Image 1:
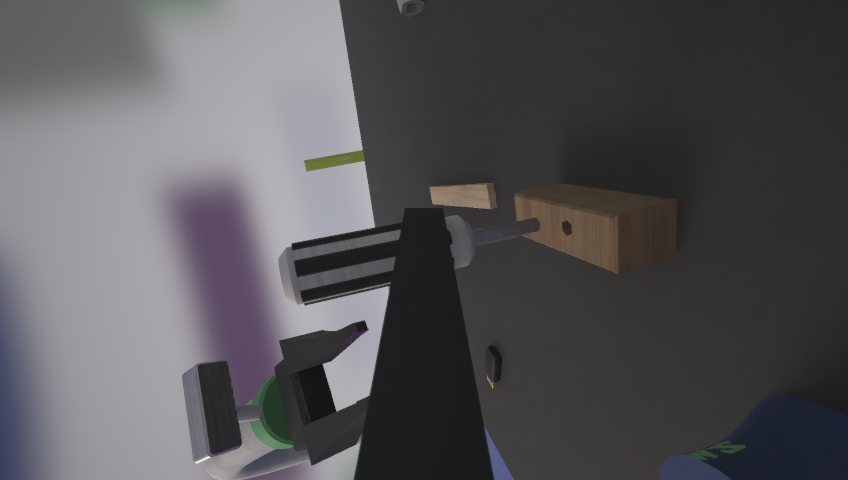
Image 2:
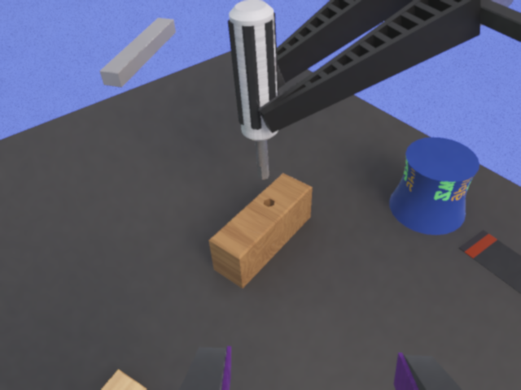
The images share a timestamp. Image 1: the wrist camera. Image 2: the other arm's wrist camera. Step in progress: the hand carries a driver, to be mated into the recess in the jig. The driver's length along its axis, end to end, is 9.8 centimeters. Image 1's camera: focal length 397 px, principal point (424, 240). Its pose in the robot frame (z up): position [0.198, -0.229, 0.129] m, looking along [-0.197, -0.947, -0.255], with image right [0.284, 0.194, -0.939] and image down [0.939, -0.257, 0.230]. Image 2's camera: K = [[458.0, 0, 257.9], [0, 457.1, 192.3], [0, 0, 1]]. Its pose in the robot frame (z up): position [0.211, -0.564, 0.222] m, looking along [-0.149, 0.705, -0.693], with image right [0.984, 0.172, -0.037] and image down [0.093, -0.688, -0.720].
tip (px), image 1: (536, 224)
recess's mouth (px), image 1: (566, 227)
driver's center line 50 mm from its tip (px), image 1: (418, 249)
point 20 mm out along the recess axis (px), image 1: (525, 238)
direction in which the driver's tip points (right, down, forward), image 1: [0.94, -0.19, 0.27]
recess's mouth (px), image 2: (269, 202)
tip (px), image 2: (263, 176)
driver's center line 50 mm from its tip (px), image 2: (258, 101)
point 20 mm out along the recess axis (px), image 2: (268, 177)
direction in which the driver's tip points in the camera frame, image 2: [0.07, 0.74, 0.67]
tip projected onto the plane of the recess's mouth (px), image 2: (264, 196)
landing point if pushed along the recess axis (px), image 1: (570, 216)
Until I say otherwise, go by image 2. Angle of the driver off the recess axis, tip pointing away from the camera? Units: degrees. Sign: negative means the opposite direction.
-1.7
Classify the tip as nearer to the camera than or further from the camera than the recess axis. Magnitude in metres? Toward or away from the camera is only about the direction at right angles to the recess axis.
further, 0.006 m
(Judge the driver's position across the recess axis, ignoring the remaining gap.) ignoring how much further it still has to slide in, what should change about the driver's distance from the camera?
make it closer
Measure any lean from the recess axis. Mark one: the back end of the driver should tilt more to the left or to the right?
right
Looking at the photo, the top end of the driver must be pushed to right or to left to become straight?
right
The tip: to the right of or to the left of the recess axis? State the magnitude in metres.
left, 0.003 m
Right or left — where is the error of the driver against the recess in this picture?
Left
